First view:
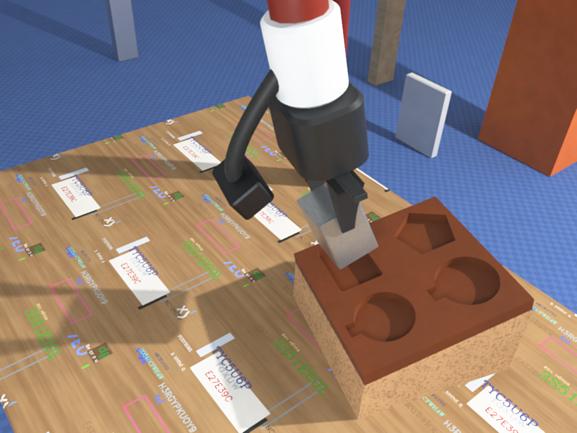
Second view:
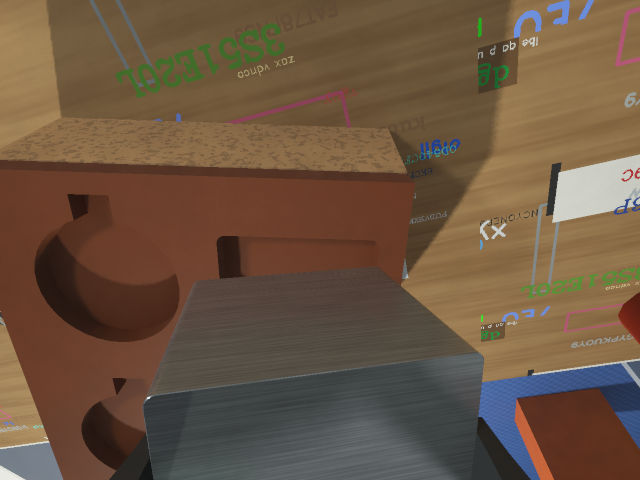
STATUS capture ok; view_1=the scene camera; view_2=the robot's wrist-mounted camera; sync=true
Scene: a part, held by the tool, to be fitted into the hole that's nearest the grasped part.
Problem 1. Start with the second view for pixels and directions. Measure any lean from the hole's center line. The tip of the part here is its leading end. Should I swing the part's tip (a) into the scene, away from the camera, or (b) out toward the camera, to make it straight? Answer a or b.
b

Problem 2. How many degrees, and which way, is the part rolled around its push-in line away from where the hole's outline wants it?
2° counterclockwise.

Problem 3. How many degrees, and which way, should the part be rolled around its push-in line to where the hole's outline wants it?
2° clockwise.

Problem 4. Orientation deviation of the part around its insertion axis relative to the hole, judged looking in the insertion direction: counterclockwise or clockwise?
counterclockwise

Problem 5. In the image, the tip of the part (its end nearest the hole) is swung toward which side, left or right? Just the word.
left
